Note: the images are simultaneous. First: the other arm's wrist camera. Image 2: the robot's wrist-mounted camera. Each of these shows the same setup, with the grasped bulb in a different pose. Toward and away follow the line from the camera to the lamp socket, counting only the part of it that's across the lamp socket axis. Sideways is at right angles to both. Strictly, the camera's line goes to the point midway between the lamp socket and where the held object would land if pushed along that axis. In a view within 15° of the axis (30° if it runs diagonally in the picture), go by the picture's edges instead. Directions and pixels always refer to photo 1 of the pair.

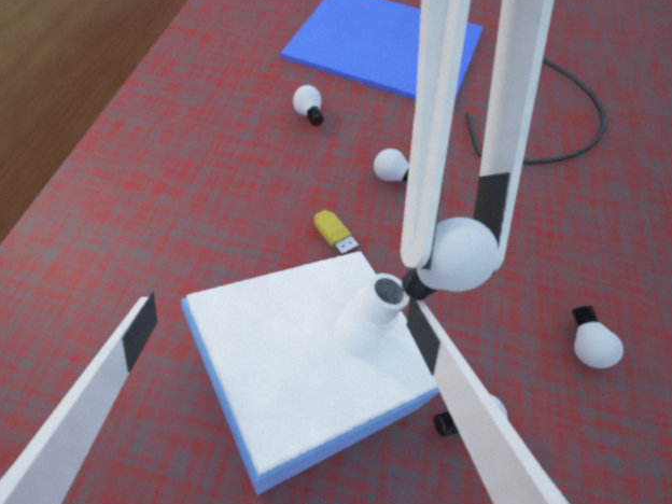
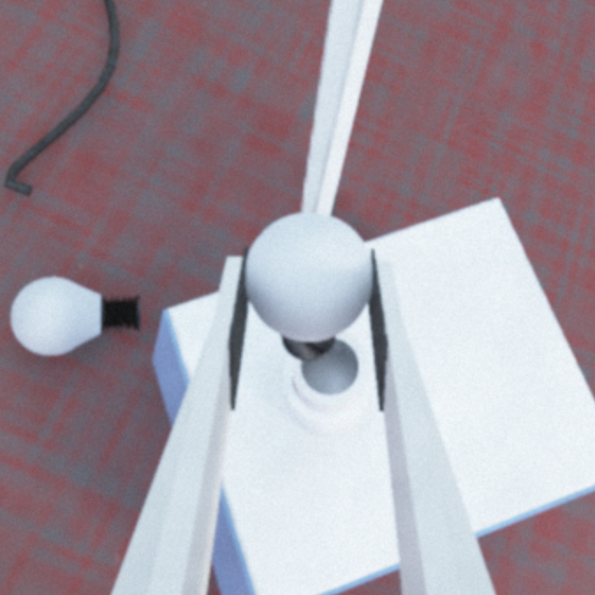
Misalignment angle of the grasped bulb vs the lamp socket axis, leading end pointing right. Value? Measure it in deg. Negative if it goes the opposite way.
-8
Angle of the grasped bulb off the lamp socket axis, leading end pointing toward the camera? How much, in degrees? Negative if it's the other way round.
-8
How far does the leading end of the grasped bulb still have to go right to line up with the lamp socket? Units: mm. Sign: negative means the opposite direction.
-6.4
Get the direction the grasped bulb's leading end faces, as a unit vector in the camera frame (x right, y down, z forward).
[-0.27, 0.40, 0.87]

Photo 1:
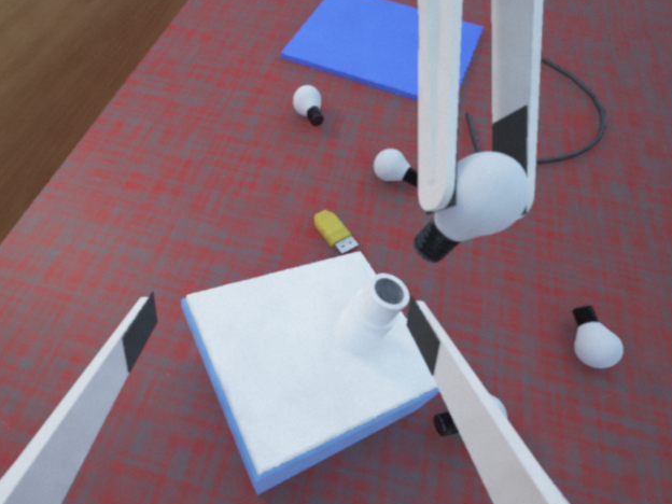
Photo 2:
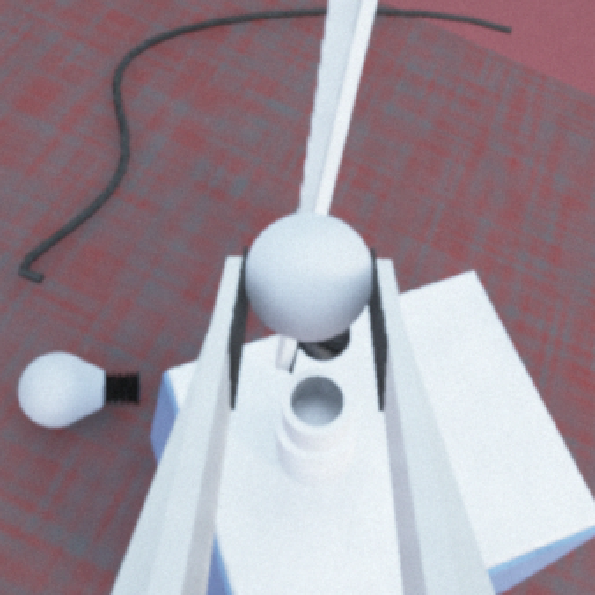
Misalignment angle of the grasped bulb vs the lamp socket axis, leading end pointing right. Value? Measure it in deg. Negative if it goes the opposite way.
-6
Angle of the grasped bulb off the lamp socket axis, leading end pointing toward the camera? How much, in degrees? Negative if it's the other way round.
5
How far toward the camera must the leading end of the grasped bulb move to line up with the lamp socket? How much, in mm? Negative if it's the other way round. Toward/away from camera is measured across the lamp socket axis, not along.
-2.9
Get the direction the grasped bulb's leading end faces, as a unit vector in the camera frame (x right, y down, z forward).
[-0.38, 0.55, 0.74]

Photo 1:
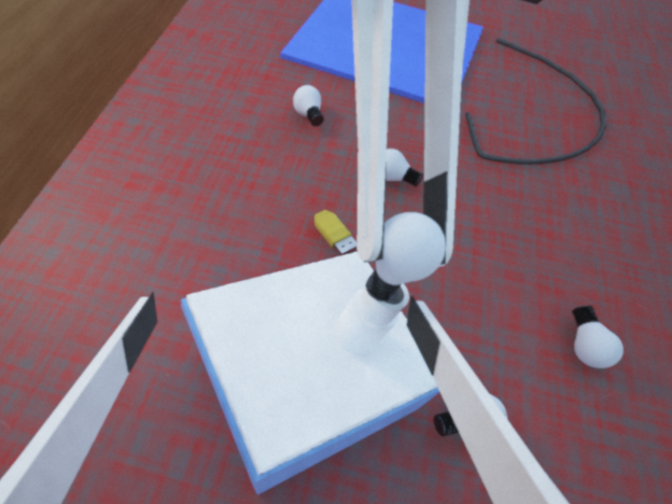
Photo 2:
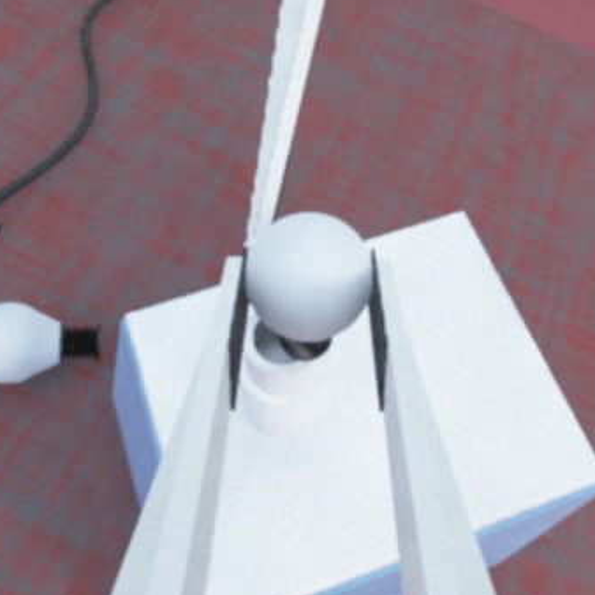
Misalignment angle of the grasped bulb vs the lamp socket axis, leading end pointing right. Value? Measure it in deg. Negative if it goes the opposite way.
1
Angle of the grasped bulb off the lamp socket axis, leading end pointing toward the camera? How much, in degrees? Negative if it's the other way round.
-1
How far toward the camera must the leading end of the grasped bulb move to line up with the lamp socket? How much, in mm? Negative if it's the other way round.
-3.2
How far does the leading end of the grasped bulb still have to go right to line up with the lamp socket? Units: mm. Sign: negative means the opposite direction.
3.6
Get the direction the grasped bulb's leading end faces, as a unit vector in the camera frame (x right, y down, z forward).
[-0.23, 0.57, 0.79]

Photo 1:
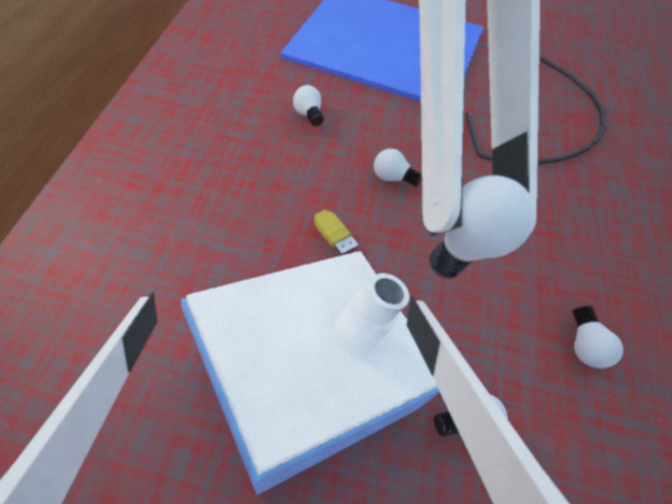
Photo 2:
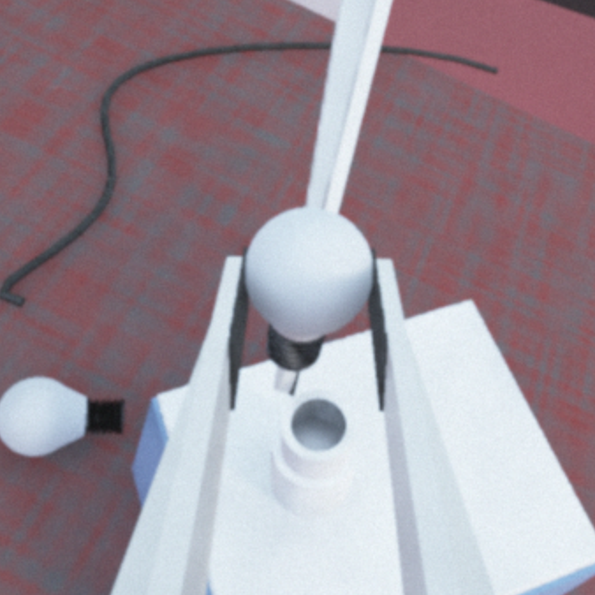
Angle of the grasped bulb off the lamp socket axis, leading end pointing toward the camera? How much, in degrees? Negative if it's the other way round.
-7
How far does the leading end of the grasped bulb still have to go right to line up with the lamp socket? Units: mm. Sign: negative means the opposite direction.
-9.0
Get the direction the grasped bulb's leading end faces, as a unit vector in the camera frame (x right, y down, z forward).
[-0.19, 0.49, 0.85]
